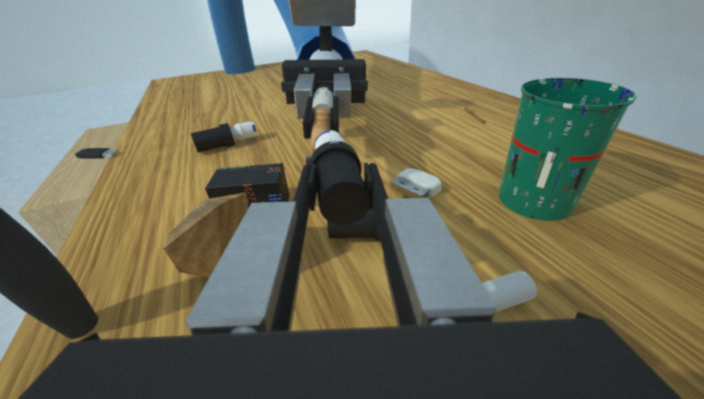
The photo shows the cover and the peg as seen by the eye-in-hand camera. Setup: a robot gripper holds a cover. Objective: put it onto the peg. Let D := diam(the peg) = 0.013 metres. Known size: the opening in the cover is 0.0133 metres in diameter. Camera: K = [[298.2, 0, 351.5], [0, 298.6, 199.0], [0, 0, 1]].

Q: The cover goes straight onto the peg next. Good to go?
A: Not yet. Swing the cover's tail end 6° left and 5° farther from the camera, pivoting on its leading end. Move the cover 6.3 mm left and 3.7 mm farther from the camera. Then push it straight on.
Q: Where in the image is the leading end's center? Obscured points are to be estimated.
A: (329, 144)
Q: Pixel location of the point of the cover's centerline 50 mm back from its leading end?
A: (339, 181)
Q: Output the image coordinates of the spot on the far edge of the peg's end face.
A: (319, 154)
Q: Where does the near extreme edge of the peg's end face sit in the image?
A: (320, 141)
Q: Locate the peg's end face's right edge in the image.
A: (326, 148)
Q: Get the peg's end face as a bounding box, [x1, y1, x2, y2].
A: [312, 141, 326, 154]
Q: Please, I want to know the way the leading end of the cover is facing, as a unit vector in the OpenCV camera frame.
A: [-0.16, -0.53, 0.84]
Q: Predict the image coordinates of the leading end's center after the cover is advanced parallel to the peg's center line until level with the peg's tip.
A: (329, 143)
